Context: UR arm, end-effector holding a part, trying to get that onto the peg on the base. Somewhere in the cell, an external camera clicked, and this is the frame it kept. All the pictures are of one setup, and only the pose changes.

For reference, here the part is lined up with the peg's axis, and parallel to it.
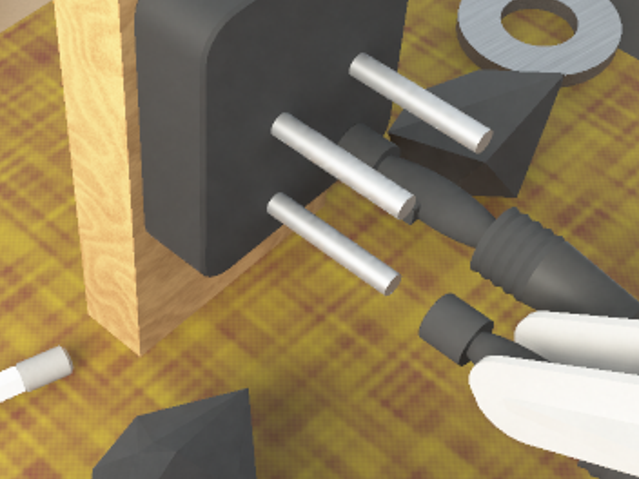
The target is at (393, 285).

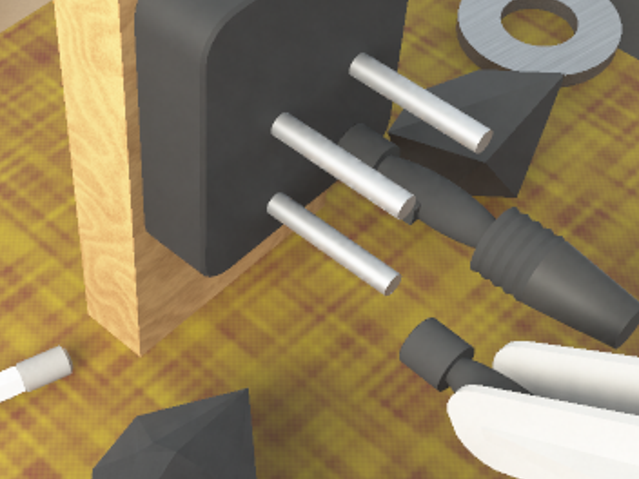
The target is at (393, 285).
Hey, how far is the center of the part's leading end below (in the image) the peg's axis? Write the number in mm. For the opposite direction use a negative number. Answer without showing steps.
+6.1
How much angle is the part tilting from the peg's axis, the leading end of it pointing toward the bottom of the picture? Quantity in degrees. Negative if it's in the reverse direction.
-2
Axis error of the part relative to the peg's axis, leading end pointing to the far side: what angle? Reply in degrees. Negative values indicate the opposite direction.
+1

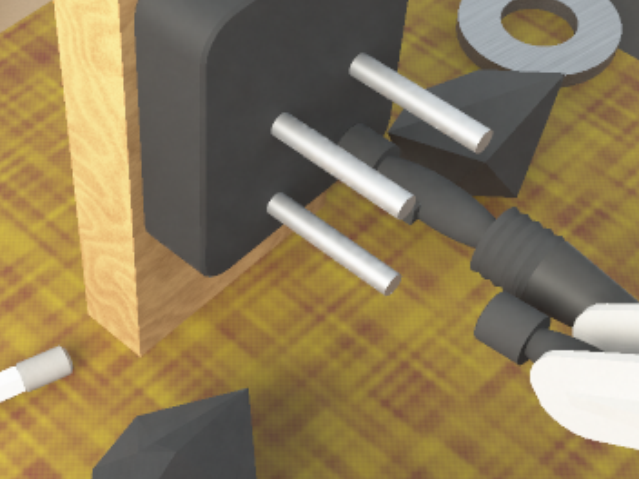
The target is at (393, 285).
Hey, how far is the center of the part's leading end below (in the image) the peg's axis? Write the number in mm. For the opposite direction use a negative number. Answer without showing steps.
-6.2
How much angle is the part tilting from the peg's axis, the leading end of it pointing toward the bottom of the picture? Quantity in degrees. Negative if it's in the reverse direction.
+3
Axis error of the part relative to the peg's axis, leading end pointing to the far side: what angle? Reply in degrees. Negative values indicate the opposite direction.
+1

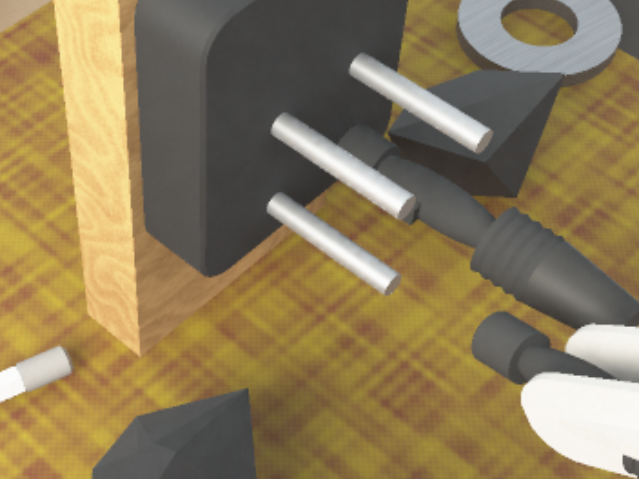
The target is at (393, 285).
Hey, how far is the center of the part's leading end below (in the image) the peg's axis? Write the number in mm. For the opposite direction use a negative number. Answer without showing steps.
-3.0
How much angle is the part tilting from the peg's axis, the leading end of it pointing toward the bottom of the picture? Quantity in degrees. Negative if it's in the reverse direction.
+3
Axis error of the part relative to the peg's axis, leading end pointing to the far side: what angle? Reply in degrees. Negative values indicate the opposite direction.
+20

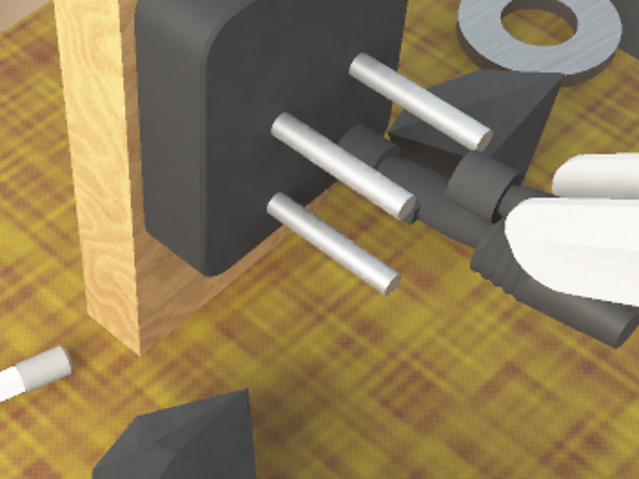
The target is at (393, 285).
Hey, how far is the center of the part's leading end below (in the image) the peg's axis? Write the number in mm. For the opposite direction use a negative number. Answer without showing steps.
-25.7
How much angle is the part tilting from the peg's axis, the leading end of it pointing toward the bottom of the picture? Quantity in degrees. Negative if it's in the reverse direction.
+5
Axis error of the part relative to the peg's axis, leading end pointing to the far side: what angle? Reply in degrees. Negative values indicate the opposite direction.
-4

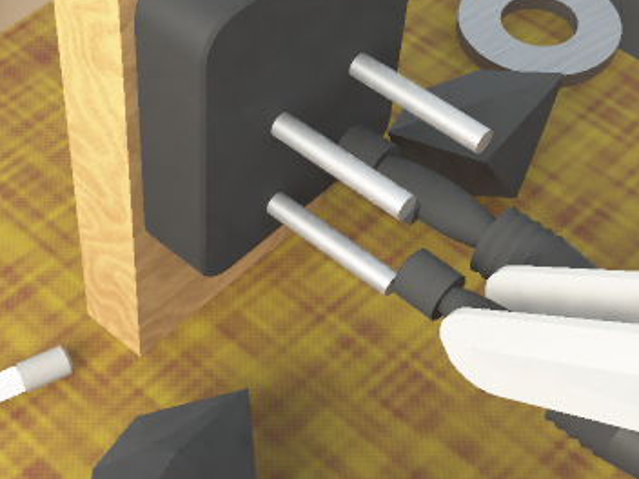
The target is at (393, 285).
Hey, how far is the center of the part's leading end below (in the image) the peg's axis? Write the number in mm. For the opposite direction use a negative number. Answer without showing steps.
-4.4
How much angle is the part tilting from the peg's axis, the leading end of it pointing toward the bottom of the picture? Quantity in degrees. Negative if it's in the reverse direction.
-1
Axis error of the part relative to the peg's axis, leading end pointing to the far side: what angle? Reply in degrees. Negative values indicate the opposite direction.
-2

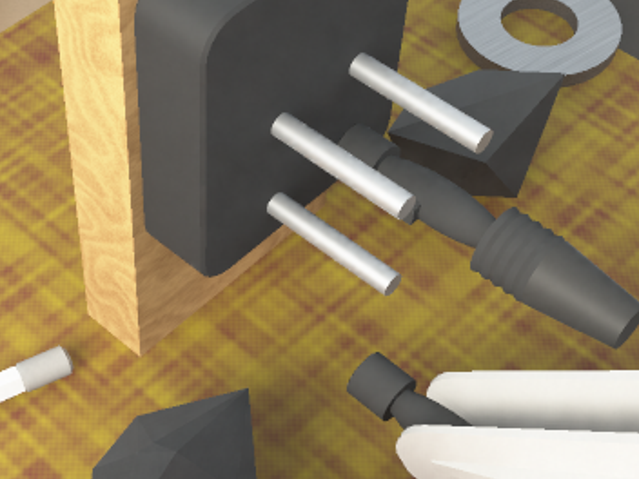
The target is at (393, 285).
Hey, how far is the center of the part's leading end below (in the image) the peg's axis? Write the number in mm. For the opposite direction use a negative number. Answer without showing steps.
+18.5
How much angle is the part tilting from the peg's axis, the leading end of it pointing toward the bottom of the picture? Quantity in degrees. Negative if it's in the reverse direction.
-1
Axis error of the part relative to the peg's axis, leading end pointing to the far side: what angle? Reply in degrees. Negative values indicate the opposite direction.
-1

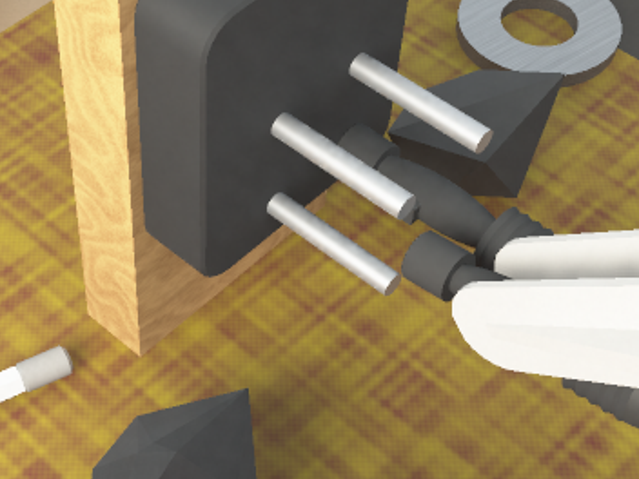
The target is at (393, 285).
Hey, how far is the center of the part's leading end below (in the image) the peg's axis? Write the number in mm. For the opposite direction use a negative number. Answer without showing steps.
-8.1
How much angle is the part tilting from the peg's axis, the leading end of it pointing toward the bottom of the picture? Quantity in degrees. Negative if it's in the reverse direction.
+4
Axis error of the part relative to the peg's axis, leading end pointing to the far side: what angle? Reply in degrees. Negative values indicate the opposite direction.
+5
